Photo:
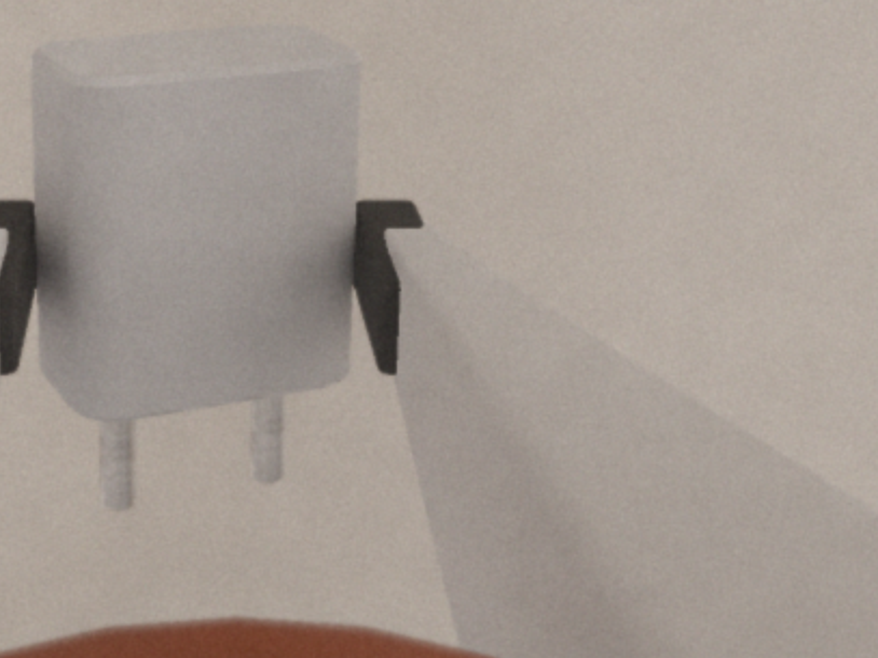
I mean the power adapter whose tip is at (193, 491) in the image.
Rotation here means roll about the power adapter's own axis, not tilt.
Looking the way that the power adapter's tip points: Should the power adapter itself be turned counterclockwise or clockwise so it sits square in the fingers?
clockwise
